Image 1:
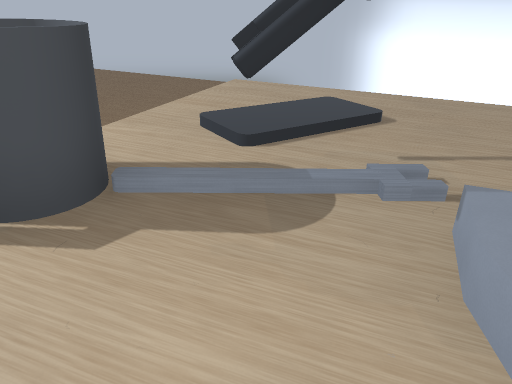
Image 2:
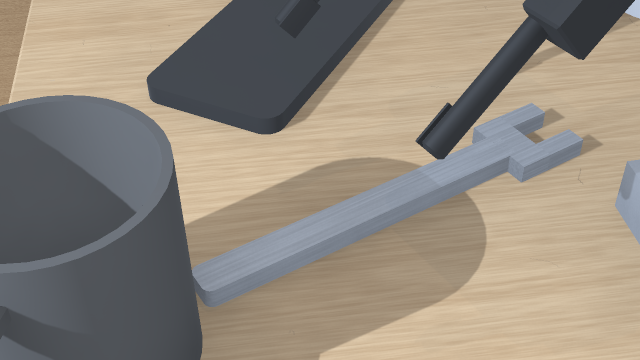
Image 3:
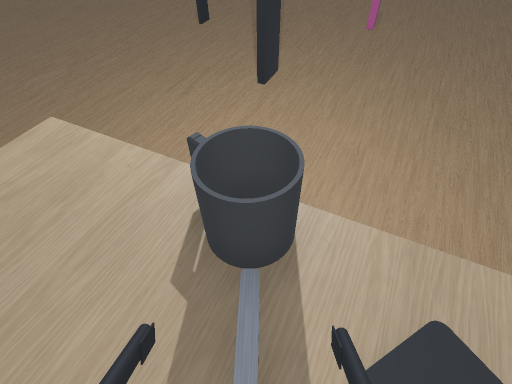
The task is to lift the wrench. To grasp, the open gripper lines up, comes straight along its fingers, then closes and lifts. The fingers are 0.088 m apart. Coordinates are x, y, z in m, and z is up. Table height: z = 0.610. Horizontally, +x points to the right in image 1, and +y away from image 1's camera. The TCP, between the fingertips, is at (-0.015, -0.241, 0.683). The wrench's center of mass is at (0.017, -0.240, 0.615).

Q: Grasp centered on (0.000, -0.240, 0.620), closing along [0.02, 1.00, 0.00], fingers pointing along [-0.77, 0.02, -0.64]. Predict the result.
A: It's held firmly, and lifts cleanly.
